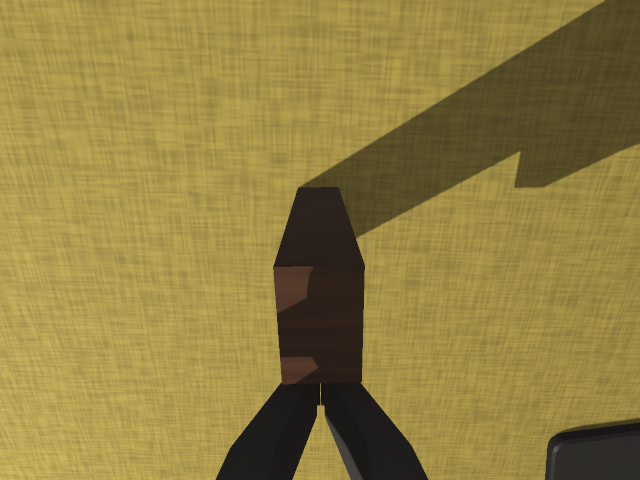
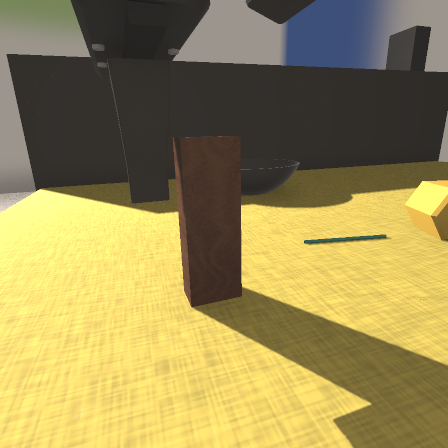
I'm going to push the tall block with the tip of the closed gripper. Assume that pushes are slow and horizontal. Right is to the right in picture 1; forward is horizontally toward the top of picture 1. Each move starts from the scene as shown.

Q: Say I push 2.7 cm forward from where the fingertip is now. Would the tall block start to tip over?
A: Yes.

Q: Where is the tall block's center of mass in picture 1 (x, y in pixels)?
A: [319, 253]

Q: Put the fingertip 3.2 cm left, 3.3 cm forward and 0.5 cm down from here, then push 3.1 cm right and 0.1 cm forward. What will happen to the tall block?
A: It starts to tip over.

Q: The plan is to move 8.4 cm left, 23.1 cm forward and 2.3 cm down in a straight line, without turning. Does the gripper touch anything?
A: Yes
